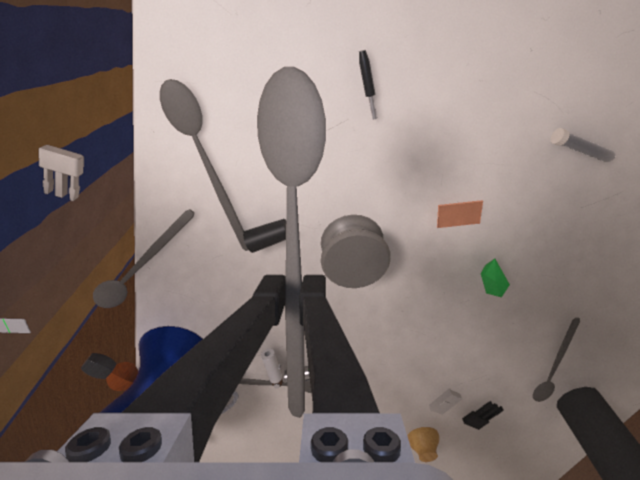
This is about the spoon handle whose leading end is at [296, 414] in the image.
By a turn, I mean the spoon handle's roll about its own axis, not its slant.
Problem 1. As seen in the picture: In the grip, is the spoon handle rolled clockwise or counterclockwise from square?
Clockwise

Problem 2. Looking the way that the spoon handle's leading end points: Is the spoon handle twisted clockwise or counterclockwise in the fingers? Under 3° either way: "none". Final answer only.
Clockwise

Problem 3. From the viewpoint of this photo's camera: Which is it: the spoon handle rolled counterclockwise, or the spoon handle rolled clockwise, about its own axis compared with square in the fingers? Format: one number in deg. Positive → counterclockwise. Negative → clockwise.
-21

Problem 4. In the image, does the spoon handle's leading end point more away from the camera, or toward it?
Away
